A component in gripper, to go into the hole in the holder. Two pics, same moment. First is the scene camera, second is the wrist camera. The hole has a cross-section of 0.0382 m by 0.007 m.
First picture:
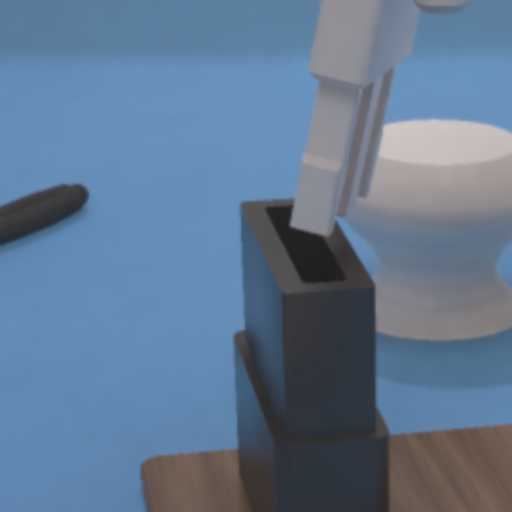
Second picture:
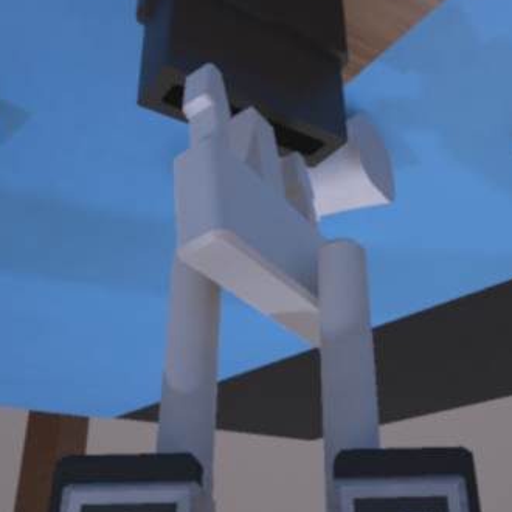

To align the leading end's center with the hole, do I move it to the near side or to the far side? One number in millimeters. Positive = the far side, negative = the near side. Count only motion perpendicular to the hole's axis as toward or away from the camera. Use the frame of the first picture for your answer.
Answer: -3.7

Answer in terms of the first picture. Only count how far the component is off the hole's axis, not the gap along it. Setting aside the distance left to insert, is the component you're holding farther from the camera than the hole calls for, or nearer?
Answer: Farther

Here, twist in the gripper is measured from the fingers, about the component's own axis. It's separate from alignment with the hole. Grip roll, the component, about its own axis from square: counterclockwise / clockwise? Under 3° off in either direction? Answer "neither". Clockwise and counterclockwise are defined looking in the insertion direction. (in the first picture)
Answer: counterclockwise

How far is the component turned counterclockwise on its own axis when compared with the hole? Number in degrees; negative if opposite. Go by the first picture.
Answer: -23

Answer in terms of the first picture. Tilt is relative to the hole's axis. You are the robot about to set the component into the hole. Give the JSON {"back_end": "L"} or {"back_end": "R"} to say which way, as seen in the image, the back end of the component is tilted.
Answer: {"back_end": "R"}

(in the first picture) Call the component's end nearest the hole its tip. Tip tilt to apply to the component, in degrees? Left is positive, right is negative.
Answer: -12°

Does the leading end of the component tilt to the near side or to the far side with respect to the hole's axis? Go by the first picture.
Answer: near side

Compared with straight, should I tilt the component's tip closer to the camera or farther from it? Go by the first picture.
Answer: Farther from the camera.
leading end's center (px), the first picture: (331, 209)
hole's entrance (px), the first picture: (303, 241)
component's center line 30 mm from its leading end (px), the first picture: (370, 21)
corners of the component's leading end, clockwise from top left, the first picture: (289, 226), (334, 185), (369, 194), (328, 236)
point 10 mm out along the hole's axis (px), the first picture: (302, 180)
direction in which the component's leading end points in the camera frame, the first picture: [-0.22, 0.90, 0.38]
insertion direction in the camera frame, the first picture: [-0.01, 0.89, 0.46]
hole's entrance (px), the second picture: (248, 123)
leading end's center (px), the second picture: (249, 122)
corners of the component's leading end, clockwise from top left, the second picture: (184, 78), (210, 61), (305, 160), (282, 172)
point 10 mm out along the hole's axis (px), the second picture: (248, 162)
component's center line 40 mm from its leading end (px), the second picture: (274, 283)
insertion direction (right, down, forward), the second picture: [-0.05, -0.88, 0.47]
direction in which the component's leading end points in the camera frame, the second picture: [-0.16, -0.76, 0.63]
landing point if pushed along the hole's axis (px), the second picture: (249, 106)
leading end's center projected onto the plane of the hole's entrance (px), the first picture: (331, 234)
